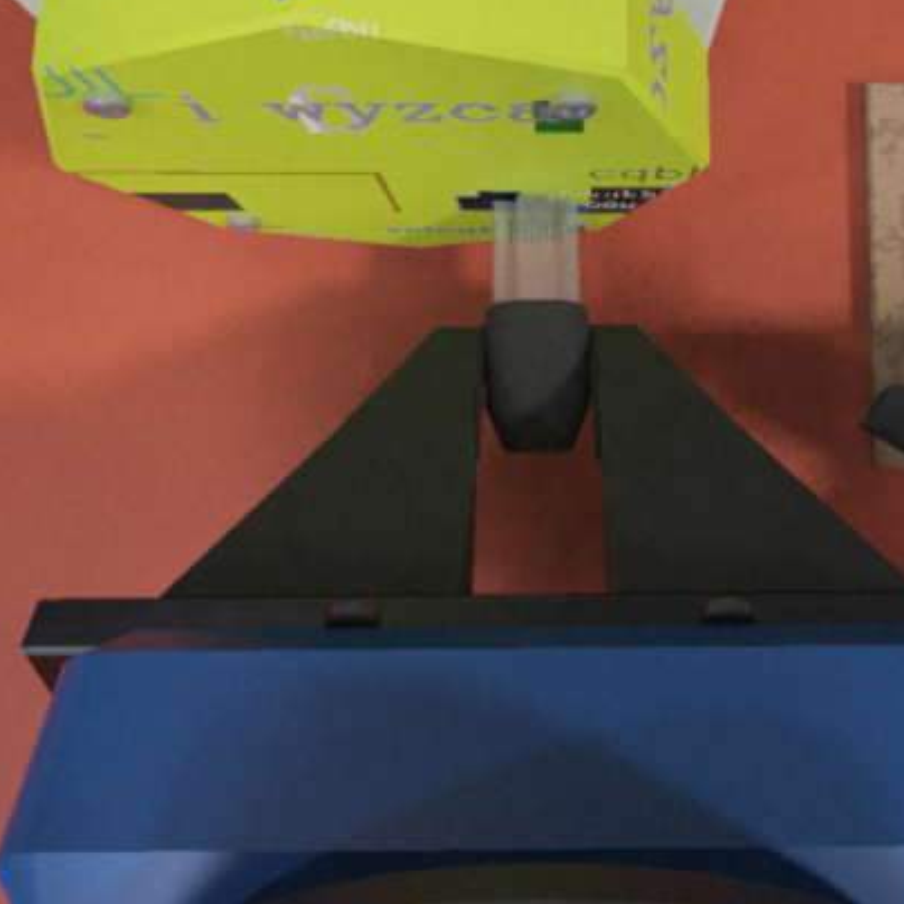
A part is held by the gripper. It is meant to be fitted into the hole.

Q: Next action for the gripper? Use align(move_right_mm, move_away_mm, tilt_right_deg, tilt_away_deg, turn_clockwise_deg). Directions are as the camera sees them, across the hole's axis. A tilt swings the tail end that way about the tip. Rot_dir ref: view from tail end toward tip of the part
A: align(-4.8, 0.0, -1, 4, -1)
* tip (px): [535, 207]
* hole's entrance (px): [501, 203]
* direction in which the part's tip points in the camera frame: [-0.01, -0.96, 0.27]
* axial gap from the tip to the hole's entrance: 0.6 mm
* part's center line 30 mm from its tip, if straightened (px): [532, 421]
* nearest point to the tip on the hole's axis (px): [501, 207]
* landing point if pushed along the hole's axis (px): [535, 203]
